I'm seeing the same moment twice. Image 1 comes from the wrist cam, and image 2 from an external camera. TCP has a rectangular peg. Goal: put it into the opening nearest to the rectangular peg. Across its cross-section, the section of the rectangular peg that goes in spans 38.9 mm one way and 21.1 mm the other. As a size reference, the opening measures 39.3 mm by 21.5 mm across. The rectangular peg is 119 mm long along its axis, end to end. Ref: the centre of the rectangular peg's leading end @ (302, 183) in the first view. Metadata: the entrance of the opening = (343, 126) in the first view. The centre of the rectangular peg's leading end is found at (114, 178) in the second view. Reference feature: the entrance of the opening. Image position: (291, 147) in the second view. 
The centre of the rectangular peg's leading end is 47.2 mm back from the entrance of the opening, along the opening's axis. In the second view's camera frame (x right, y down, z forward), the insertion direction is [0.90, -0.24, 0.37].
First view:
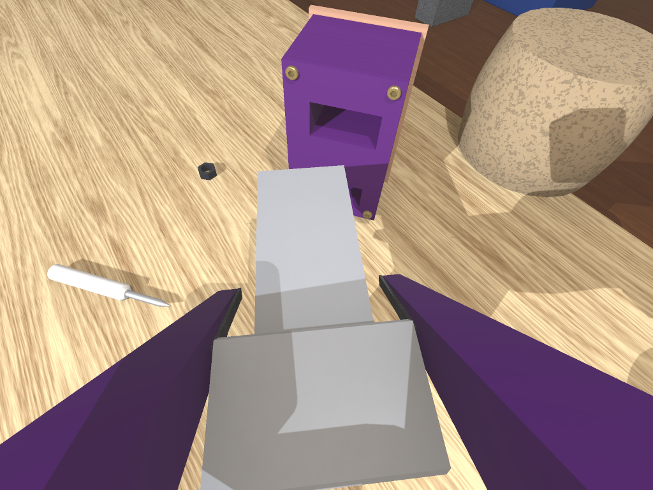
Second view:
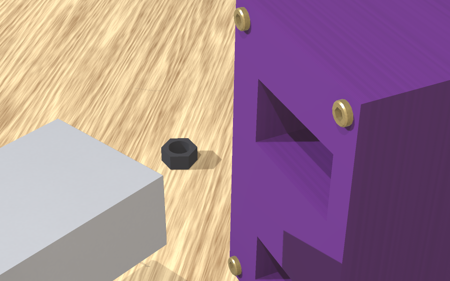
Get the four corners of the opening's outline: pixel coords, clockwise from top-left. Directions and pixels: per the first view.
(309, 101), (382, 116), (375, 149), (309, 135)

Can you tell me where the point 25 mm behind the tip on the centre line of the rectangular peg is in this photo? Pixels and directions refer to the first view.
(305, 224)

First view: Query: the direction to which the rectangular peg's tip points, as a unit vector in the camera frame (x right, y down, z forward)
[-0.10, -0.82, 0.57]

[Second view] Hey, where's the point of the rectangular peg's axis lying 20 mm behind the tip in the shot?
(53, 213)

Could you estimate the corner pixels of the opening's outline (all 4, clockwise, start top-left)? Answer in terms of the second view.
(258, 78), (333, 154), (326, 221), (255, 142)

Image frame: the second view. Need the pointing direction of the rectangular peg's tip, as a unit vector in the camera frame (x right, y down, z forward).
[0.67, -0.41, 0.62]

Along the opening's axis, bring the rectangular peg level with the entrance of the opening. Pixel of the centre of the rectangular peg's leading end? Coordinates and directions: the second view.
(275, 133)

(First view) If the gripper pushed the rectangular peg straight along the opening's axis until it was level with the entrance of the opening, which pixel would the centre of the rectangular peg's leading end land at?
(328, 124)

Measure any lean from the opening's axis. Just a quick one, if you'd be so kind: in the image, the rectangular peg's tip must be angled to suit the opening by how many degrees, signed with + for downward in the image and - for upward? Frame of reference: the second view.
+13°

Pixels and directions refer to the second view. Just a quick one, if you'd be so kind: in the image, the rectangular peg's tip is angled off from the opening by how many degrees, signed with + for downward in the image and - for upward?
-13°

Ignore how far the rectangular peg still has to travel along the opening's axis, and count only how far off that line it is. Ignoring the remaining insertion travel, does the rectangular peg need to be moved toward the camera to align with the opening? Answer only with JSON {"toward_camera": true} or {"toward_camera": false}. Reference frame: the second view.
{"toward_camera": true}

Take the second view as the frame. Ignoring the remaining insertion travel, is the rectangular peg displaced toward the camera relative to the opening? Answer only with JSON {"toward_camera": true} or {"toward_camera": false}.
{"toward_camera": false}

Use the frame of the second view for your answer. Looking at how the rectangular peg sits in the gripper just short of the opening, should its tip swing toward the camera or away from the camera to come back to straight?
Its tip should swing 17° toward the camera.

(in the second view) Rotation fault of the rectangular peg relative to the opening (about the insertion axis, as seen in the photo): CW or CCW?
CCW

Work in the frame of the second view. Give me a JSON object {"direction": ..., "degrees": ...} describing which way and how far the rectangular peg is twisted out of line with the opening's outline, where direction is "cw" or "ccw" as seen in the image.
{"direction": "ccw", "degrees": 3}
